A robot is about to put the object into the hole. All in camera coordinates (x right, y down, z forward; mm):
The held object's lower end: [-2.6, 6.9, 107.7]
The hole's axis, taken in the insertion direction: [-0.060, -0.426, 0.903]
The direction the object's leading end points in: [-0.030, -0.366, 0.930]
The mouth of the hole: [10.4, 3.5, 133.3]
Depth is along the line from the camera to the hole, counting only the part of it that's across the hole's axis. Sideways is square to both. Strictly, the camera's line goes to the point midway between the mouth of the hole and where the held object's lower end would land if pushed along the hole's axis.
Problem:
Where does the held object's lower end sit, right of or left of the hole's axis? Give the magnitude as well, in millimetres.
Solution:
12.8 mm left
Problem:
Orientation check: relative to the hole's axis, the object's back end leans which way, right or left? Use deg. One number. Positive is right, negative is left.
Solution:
-1
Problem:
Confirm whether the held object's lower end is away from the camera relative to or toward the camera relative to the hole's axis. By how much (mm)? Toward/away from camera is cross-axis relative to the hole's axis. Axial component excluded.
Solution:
10.3 mm toward
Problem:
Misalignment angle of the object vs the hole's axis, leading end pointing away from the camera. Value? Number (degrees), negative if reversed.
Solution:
+4
